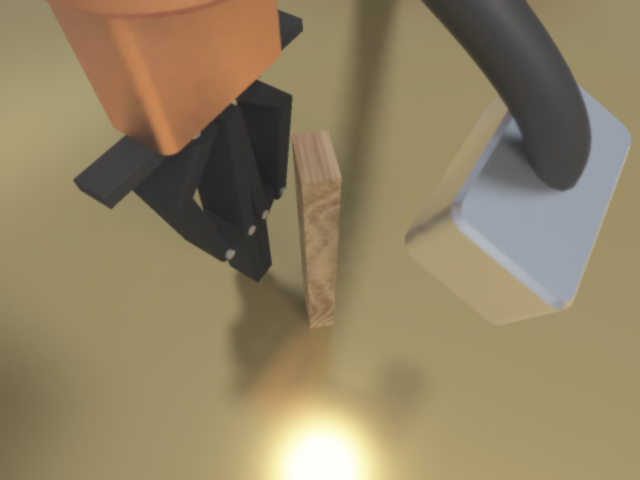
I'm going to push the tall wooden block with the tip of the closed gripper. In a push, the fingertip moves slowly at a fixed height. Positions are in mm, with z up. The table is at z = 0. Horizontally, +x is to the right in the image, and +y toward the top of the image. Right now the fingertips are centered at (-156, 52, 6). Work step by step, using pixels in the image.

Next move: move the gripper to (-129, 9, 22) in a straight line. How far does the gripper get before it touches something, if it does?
Path of the gripper's tip: (251, 265) to (294, 326)
Height above the table: 6 mm to 22 mm
After 24 mm, a finger hits the tall wooden block at (299, 224).
Answer: About 24 mm
